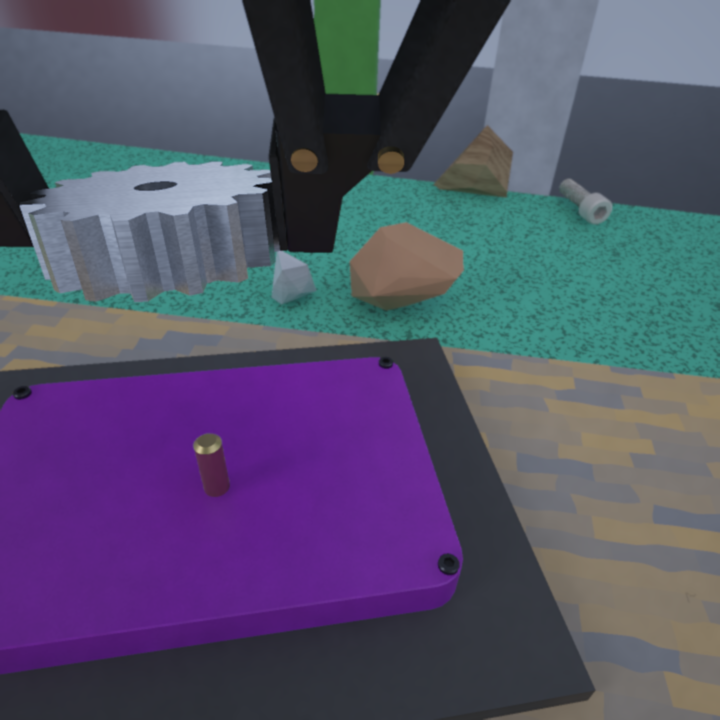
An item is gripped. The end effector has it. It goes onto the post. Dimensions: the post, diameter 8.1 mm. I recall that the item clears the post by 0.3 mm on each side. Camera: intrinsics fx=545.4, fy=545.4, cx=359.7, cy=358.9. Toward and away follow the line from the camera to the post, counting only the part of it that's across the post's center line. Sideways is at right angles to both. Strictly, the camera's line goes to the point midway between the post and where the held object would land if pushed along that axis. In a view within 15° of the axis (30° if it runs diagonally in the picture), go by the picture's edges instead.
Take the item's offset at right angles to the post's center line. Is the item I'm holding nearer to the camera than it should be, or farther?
It's nearer than it should be.

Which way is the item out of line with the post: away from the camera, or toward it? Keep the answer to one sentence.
It is out of line toward the camera.

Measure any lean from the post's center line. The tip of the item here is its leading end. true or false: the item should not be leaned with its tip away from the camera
false

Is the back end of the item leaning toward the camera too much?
No

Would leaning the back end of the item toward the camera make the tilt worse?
No

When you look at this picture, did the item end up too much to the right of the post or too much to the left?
right
